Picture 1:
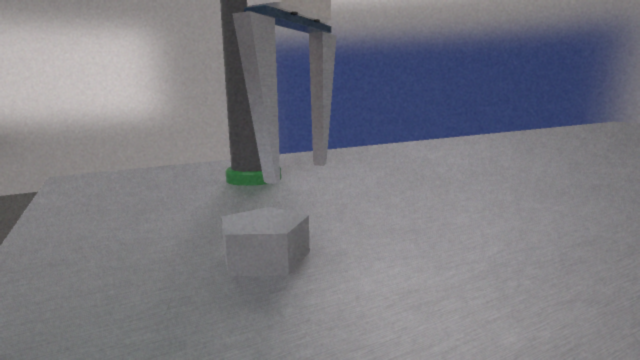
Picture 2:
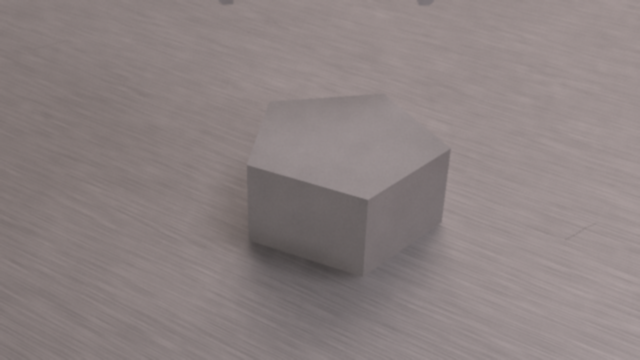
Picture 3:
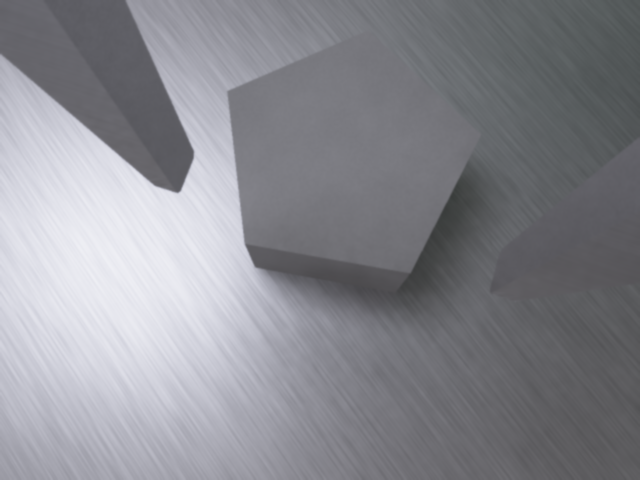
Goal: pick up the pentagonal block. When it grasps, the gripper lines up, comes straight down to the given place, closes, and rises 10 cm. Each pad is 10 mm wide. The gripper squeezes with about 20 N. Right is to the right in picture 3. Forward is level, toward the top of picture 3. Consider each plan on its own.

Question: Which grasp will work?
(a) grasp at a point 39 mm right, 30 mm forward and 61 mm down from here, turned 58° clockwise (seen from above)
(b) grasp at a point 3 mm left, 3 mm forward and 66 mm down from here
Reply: (b)

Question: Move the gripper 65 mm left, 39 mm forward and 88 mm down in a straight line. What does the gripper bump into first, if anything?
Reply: The pentagonal block

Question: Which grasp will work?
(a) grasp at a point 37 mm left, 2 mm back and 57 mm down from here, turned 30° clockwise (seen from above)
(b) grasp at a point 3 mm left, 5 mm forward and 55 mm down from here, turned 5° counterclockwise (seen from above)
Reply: (b)
